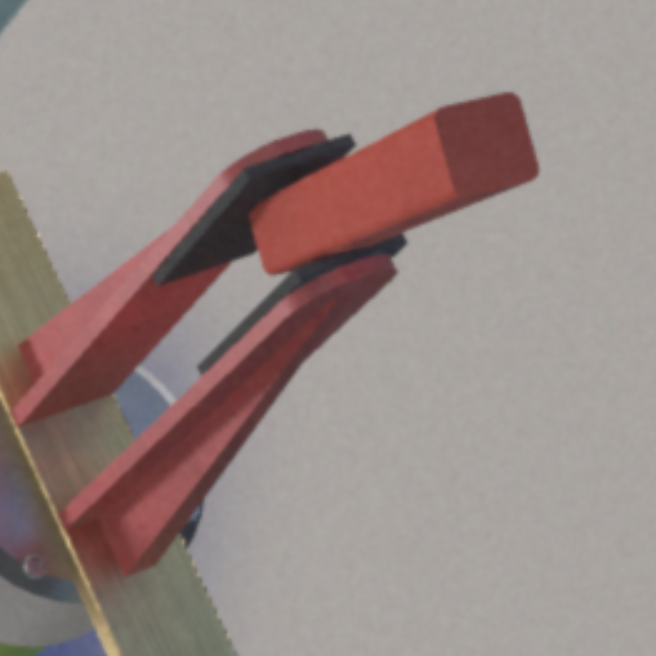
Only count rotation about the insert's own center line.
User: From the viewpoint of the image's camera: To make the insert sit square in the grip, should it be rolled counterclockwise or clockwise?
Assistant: counterclockwise
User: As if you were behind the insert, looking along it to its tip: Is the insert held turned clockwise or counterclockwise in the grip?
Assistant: counterclockwise
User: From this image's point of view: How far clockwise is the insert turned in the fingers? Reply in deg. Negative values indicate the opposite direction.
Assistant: 8
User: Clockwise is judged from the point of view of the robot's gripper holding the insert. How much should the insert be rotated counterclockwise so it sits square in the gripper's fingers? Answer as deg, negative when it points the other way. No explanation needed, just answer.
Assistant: -8
